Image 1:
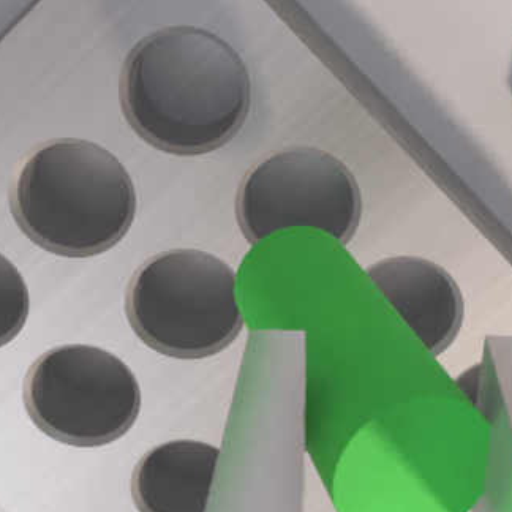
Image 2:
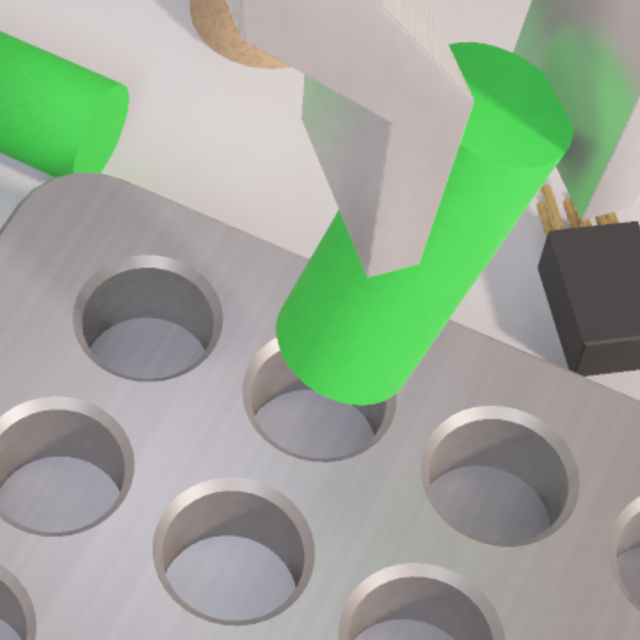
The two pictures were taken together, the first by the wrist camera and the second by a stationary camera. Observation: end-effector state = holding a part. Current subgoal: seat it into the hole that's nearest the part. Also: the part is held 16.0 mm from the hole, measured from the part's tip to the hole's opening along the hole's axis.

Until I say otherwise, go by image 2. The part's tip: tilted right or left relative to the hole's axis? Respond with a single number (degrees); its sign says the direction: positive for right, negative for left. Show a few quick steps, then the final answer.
Tip at [343, 344]
30 mm back along its center line: [463, 155]
If it were straight, that would be at [373, 165]
The difference has a component of 88.2 px right
At about 11.27 px/mm, that's 88.2 / 11.27 = 7.8 mm
Its rear end leans asin(7.8 / 30) = 15° that way, so its tip points left
Final answer: -15
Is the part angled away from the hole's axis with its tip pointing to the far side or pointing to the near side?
Near side
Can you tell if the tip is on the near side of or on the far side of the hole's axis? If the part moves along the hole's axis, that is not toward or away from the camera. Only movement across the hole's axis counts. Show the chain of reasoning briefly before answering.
Image 2: tip at [343, 344], hole at [319, 393]
Image 1: tip at [294, 282], hole at [298, 206]
Let g be the gap along the axis, d the offset away from image 2's camera, and s the offset to the right in image 2
s ≈ 1.6 mm
In image 2 it looks 5.3 mm out along the axis: 0.51 g + 0.86 d - 0.01 s = 5.3
In image 1 it looks 9.0 mm out along the axis: 0.34 g - 0.83 d + 0.44 s = 9.0
Solving: g = 16.1 mm, d = -3.4 mm
Final answer: Near side
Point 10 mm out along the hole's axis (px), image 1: [297, 234]
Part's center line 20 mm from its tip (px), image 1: [349, 368]
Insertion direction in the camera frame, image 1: [0.00, -0.33, 0.94]
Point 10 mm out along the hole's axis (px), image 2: [327, 345]
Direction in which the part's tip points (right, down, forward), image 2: [-0.29, 0.61, 0.74]
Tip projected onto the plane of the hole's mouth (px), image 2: [330, 422]
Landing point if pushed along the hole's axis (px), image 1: [296, 232]
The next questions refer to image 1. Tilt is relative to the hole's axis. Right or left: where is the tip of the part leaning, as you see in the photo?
left
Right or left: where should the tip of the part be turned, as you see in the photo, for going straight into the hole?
right
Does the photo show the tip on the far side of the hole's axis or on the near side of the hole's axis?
Far side
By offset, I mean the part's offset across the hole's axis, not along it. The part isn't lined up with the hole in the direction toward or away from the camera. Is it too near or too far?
Too far
